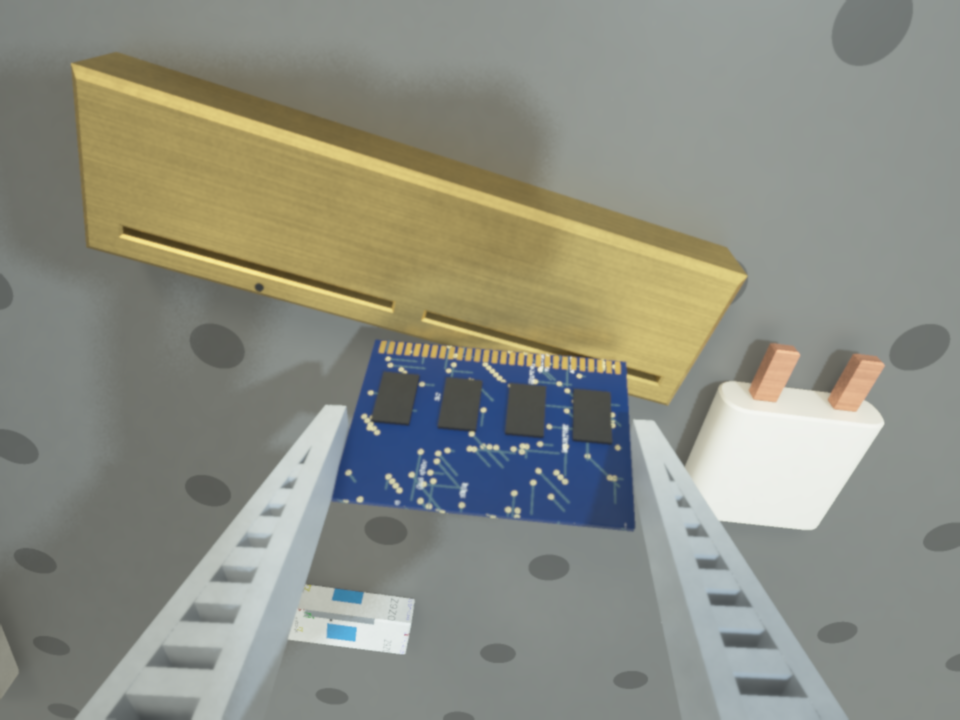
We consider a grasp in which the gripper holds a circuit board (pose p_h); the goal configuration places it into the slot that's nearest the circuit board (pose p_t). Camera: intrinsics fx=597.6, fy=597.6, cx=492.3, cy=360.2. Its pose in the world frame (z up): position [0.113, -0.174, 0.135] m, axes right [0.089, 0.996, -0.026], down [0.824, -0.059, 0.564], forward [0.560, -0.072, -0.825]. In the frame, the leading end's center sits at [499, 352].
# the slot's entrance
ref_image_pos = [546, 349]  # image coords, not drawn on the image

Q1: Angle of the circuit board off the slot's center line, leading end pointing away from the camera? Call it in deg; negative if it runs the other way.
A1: -16
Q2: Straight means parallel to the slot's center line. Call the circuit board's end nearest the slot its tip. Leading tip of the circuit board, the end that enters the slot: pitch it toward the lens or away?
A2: Away
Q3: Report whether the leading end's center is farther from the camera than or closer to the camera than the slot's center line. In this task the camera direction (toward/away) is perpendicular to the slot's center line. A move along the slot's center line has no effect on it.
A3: Closer
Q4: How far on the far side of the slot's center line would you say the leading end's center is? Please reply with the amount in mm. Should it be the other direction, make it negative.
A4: -1
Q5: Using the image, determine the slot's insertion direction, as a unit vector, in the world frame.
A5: [0.00, 0.00, -1.00]
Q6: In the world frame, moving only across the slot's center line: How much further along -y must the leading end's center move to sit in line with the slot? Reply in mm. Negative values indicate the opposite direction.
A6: -11
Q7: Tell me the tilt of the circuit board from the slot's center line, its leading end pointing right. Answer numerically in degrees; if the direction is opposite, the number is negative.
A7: 5
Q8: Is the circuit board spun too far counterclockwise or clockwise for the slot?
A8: Counterclockwise
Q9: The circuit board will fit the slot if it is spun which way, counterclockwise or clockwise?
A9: clockwise
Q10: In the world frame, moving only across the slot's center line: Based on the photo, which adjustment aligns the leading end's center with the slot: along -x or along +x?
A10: +x
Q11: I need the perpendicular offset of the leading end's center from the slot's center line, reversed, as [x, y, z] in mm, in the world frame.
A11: [1.4, 10.8, 0.0]
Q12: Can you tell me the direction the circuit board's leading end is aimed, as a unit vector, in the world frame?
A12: [-0.28, 0.10, -0.96]
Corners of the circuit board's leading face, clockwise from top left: [379, 339], [622, 360], [620, 364], [380, 343]
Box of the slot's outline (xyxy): [426, 313, 659, 383]
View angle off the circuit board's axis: 50 degrees
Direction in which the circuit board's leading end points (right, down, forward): [0.10, -0.77, 0.63]
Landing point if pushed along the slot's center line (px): [499, 347]
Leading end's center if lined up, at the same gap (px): [546, 354]
